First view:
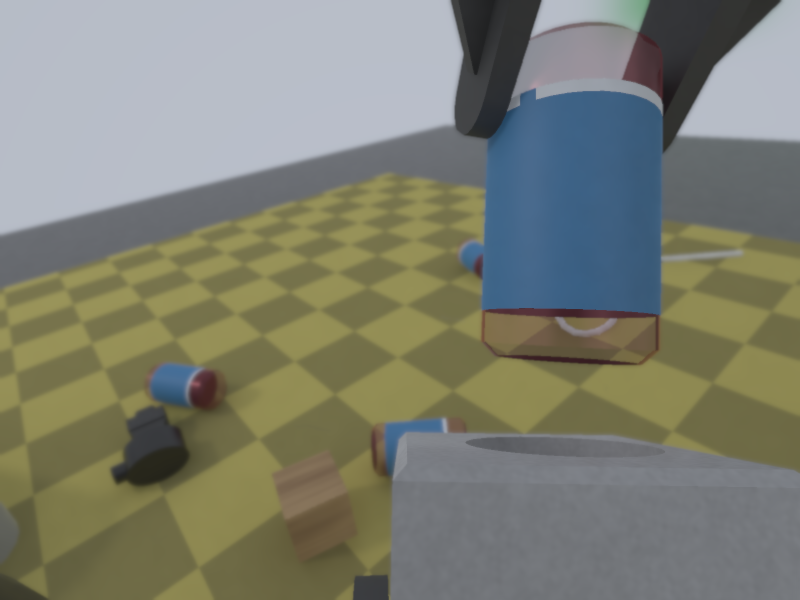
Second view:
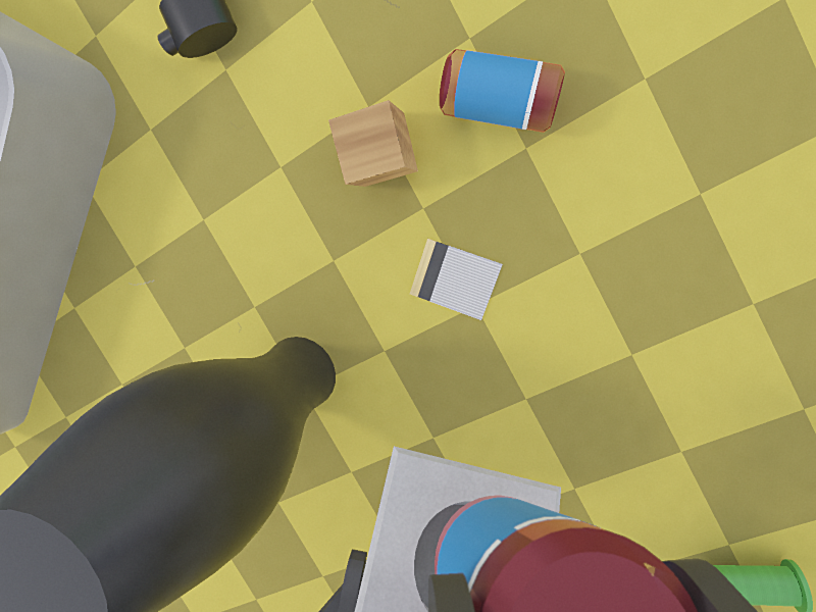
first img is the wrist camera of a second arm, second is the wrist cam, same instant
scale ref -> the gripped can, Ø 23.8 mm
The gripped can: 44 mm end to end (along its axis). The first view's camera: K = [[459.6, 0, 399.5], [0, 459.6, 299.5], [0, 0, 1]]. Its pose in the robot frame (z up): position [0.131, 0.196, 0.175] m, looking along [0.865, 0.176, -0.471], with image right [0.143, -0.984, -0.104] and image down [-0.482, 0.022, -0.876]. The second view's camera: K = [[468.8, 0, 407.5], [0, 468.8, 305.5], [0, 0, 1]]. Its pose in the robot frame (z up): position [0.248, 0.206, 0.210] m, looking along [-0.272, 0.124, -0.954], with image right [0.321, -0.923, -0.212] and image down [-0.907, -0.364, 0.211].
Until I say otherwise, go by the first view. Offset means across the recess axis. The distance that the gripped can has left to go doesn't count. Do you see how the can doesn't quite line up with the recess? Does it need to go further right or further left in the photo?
It needs to go further left.
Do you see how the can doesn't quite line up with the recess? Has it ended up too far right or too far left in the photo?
It's ended up too far right.
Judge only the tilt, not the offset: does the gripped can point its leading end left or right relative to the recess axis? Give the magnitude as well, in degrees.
left, 4°
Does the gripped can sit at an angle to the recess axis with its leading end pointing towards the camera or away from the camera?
away
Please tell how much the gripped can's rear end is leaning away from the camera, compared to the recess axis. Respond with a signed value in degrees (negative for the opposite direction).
-7
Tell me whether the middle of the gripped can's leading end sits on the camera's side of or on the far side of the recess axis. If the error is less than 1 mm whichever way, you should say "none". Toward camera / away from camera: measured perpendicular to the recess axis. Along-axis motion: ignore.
far side
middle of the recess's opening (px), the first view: (558, 445)
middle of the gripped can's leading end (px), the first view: (564, 359)
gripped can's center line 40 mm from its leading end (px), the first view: (570, 89)
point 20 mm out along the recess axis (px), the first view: (551, 299)
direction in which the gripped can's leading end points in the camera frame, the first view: [-0.05, 1.00, -0.07]
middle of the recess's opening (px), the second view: (474, 566)
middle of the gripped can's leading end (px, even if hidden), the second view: (497, 563)
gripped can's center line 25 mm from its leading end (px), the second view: (541, 606)
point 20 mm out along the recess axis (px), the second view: (495, 575)
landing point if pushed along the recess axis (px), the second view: (485, 560)
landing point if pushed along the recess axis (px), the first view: (569, 443)
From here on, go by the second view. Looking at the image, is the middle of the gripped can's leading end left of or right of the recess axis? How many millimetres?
right, 2.3 mm
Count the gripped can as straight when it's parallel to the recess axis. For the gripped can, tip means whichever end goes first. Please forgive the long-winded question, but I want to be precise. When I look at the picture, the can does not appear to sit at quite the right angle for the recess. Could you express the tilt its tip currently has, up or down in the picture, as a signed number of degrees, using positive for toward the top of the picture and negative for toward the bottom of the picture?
+8°
